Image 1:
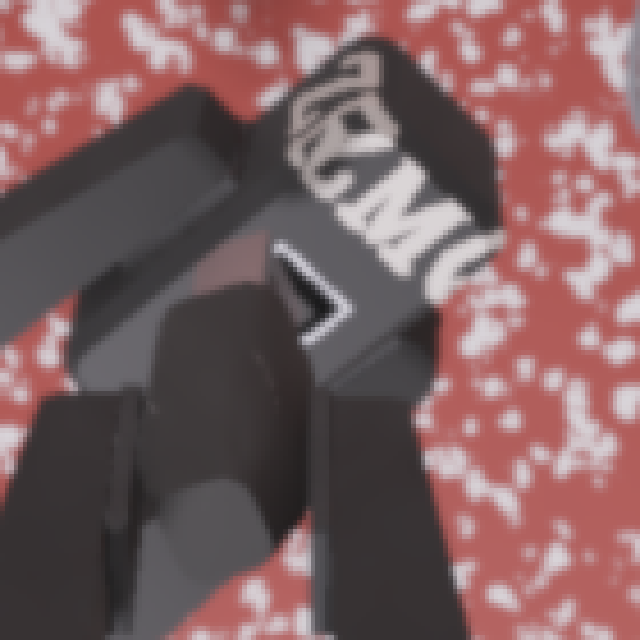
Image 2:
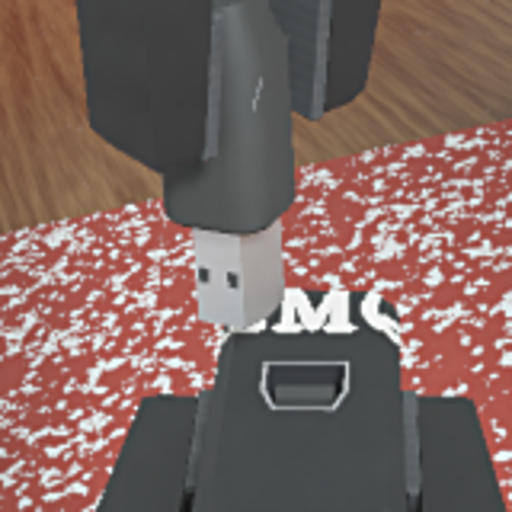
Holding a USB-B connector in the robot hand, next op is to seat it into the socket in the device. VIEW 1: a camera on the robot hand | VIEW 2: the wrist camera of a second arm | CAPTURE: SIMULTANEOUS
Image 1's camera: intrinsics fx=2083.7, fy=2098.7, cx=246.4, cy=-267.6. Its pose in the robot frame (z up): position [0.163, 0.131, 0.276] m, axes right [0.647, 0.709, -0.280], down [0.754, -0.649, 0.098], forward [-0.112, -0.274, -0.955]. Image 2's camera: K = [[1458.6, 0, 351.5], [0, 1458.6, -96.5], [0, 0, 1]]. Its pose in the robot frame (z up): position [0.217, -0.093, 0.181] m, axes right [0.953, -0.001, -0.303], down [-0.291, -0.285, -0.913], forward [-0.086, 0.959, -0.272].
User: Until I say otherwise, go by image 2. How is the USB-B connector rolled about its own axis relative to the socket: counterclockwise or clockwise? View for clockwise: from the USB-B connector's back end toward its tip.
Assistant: clockwise

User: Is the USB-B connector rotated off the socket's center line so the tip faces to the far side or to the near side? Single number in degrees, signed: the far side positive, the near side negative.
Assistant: -3

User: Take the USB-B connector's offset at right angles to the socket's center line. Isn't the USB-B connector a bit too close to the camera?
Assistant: No

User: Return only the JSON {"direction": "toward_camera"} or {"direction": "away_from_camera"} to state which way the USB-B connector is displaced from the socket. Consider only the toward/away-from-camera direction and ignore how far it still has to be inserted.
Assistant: {"direction": "away_from_camera"}
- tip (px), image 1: (246, 278)
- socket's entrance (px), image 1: (283, 302)
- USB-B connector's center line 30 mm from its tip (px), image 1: (221, 480)
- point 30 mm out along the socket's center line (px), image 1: (262, 518)
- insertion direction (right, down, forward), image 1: [0.07, -0.32, 0.94]
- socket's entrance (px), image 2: (304, 385)
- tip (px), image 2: (237, 310)
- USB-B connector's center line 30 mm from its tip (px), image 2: (220, 50)
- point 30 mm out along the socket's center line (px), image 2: (301, 133)
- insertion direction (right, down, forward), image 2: [0.00, 0.96, 0.29]
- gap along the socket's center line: 7.4 mm
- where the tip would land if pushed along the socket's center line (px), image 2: (239, 368)
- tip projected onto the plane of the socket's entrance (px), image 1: (251, 233)

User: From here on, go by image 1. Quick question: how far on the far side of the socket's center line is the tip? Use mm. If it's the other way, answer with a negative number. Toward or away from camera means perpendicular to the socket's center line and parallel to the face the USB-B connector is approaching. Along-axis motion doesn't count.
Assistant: -7.1

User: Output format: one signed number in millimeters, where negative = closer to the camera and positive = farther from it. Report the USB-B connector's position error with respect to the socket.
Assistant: -7.1

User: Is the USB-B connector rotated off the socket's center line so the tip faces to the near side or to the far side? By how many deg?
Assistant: far side, 4 degrees
